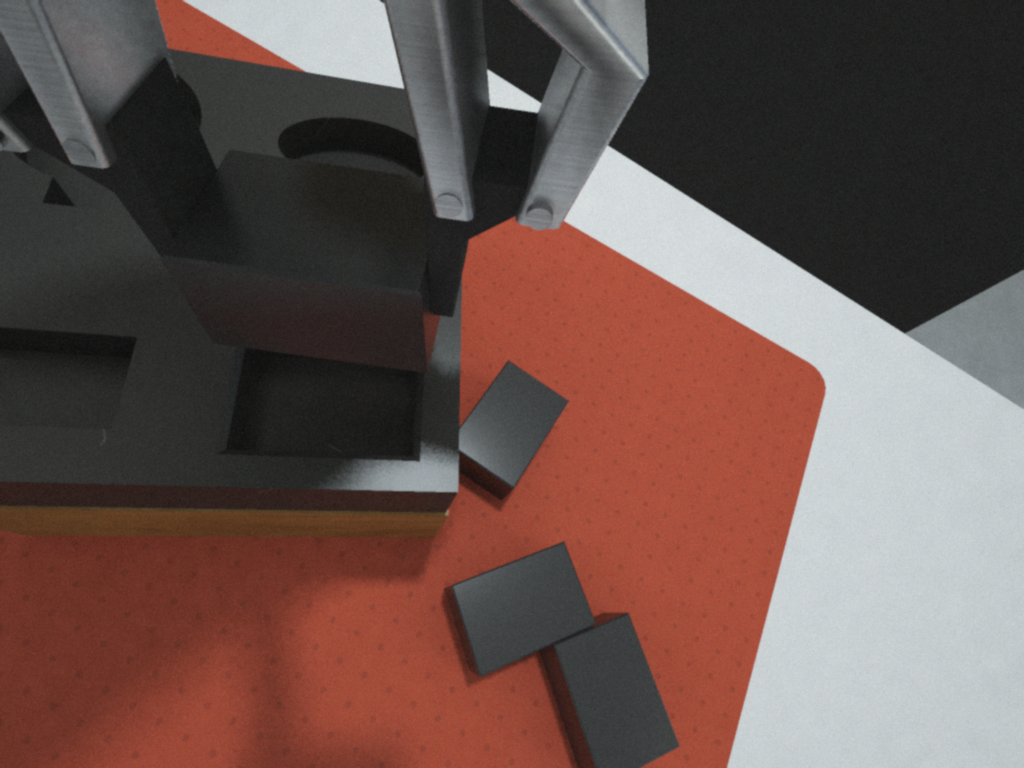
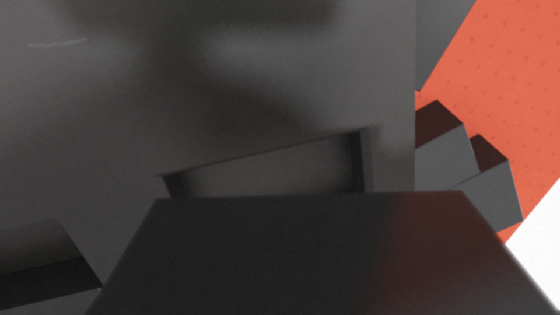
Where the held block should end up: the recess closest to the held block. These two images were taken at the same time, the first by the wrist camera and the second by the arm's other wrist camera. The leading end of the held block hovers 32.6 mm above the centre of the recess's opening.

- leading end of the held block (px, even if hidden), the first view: (341, 304)
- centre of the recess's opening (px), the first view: (328, 393)
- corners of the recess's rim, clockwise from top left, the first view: (245, 333), (418, 346), (413, 454), (224, 447)
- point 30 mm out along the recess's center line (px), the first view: (317, 349)
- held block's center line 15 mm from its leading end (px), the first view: (329, 261)
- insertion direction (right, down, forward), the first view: [-0.21, 0.38, 0.90]
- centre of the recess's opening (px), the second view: (275, 210)
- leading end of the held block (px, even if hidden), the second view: (307, 272)
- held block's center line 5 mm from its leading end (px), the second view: (309, 292)
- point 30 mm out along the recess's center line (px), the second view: (291, 304)
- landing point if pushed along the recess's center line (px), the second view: (284, 172)
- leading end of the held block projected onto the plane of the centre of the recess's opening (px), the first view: (348, 358)

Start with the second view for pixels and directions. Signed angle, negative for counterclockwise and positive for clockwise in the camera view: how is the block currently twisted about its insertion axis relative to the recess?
9°

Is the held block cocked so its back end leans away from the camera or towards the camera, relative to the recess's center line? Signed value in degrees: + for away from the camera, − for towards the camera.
-9

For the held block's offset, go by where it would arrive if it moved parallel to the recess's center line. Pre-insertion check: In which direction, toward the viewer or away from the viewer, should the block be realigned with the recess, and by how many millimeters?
Away from the viewer, 12 mm

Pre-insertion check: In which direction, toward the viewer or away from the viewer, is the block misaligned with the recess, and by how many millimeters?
Toward the viewer, 12 mm

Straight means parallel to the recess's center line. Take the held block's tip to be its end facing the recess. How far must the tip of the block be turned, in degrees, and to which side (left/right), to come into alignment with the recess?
7 degrees, left

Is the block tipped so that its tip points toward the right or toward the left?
Its tip points toward the right.

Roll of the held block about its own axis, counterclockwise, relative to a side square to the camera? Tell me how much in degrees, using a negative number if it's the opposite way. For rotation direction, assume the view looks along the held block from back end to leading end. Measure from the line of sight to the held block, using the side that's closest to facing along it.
-2

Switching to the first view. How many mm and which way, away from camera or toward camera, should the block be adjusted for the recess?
10 mm toward the camera.
